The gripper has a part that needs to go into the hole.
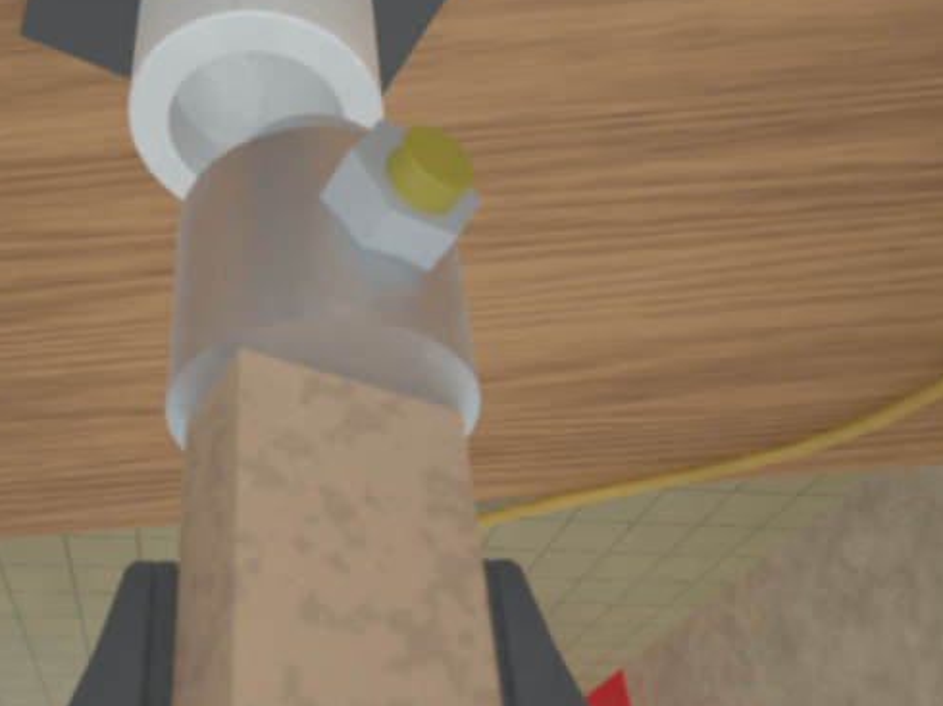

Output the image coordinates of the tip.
x=314, y=183

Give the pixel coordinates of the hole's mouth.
x=257, y=130

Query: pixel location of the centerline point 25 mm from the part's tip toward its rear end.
x=320, y=325

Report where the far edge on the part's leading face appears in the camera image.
x=313, y=243

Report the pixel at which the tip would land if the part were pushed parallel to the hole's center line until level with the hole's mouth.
x=312, y=126

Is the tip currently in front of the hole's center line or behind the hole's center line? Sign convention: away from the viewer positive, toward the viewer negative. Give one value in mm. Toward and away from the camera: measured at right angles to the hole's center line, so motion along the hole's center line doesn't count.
-1

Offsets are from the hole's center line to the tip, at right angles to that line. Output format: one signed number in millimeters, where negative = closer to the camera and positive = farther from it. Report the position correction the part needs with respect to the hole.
1

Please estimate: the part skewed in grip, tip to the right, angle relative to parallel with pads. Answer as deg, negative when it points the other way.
0

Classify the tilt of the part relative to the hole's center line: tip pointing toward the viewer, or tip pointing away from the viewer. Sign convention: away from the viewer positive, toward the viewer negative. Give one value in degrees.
0

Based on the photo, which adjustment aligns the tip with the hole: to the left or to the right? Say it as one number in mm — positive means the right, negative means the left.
-8

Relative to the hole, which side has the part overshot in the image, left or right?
Right
